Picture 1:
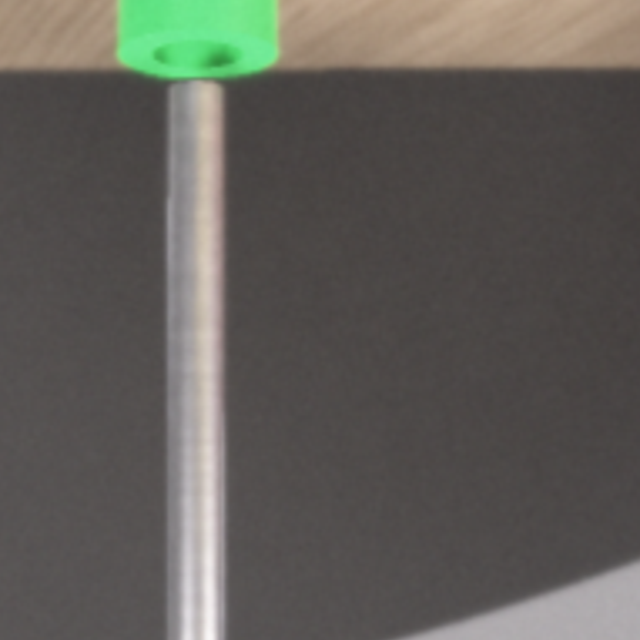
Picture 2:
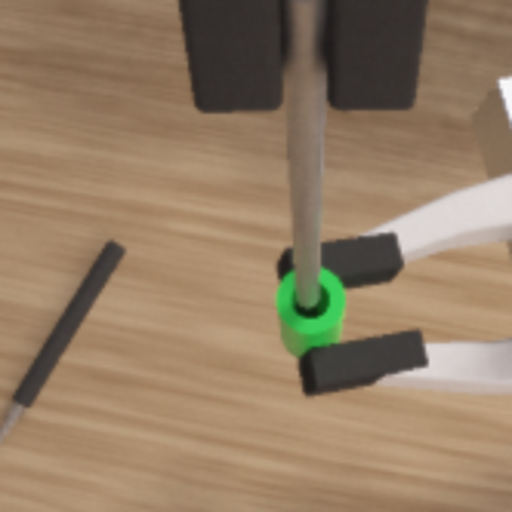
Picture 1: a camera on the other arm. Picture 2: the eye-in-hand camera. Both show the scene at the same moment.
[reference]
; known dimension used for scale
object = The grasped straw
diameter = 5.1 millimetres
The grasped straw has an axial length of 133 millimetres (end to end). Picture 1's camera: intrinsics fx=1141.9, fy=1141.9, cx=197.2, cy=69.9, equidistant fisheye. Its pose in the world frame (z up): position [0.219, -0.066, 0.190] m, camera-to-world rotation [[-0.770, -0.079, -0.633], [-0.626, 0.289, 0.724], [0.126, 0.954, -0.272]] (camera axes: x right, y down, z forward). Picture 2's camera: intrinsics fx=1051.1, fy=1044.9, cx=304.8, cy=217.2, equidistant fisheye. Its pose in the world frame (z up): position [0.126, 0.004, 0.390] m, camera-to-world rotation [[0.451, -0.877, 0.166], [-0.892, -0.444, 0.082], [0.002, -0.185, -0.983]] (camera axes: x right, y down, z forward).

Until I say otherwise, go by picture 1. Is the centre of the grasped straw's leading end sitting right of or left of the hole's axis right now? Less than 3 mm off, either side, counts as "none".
none
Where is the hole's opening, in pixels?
(197, 54)
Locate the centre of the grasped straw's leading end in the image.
(195, 88)
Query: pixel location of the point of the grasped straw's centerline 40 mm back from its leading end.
(195, 511)
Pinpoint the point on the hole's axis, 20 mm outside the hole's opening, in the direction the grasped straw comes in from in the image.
(197, 261)
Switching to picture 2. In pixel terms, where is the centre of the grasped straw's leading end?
(307, 296)
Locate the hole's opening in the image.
(310, 299)
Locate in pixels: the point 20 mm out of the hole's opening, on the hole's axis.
(310, 276)
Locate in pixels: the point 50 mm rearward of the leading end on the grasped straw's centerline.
(306, 227)
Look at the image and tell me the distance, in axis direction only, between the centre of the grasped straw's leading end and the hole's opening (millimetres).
3.2 mm
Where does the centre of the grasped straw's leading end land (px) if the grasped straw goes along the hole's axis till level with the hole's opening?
(307, 299)
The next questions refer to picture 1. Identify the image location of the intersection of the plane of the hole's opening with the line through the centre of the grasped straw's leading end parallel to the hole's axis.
(195, 57)
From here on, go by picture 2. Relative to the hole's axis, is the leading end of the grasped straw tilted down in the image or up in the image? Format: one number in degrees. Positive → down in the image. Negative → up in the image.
0
